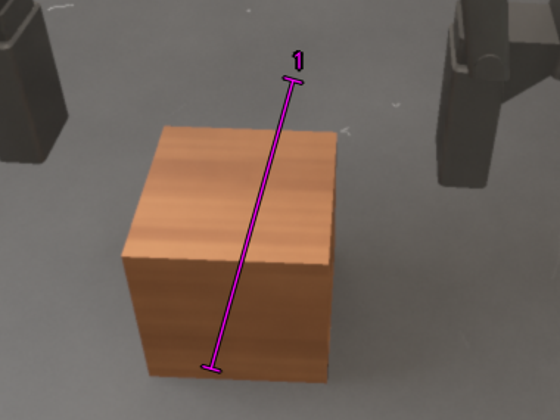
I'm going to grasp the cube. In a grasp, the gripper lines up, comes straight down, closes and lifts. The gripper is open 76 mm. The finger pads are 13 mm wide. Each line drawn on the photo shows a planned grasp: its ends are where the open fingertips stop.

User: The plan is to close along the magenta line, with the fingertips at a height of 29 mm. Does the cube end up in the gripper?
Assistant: Yes.
